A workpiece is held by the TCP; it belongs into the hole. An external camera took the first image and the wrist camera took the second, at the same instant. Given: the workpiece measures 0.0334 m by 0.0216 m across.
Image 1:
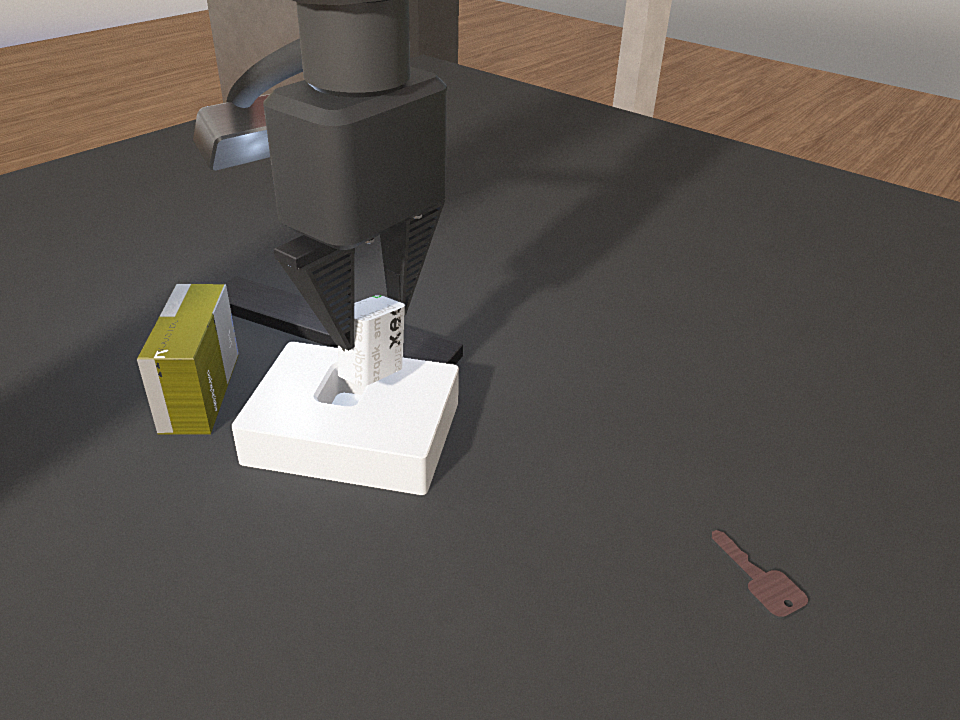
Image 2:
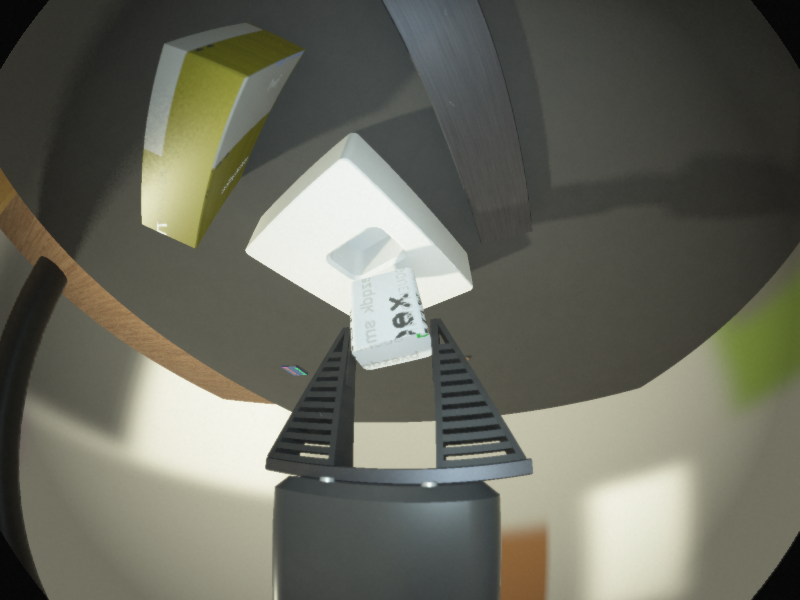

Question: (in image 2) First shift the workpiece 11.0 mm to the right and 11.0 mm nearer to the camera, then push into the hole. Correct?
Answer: Not yet. That move goes the wrong way. Tilt the workpiece's back end 8° to the left and 7° further from the camera, pivoting on its leading end. Twist it 26° anticlockwise, as seen from its back end. Move the workpiece 11.0 mm to the left and 11.0 mm nearer to the camera. Then guide it straight in.
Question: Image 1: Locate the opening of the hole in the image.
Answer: (344, 383)
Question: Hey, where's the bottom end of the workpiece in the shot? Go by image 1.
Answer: (370, 371)
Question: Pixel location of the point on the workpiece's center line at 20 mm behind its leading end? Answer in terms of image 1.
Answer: (371, 338)
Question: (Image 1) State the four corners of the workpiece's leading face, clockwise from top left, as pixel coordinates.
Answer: (334, 374), (377, 355), (405, 367), (363, 387)
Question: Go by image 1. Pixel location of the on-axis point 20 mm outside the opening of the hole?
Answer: (342, 354)
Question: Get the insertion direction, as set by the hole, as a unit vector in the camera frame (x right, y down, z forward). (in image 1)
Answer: [-0.03, 0.81, 0.59]
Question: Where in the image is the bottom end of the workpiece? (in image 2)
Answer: (384, 288)
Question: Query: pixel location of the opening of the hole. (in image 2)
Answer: (365, 256)
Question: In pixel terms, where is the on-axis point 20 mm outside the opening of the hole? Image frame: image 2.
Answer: (361, 288)
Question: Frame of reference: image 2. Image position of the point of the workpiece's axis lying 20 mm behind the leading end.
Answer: (389, 319)
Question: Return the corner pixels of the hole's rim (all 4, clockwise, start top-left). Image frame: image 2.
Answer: (325, 259), (376, 226), (407, 254), (356, 280)
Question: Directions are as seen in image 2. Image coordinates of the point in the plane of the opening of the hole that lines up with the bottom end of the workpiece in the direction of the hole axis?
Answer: (385, 271)
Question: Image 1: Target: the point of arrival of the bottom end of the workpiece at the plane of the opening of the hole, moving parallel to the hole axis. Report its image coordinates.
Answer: (371, 387)
